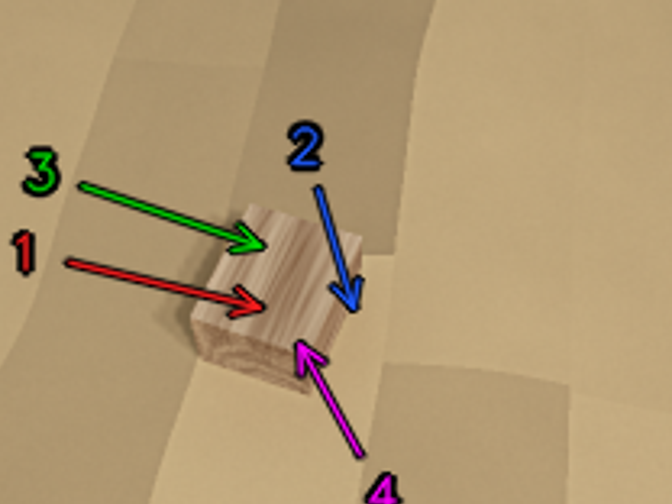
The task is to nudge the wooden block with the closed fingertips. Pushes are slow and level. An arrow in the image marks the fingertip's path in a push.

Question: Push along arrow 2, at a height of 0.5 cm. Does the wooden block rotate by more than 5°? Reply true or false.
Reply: true

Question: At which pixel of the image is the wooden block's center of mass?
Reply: [280, 298]

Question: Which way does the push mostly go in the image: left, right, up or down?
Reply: down
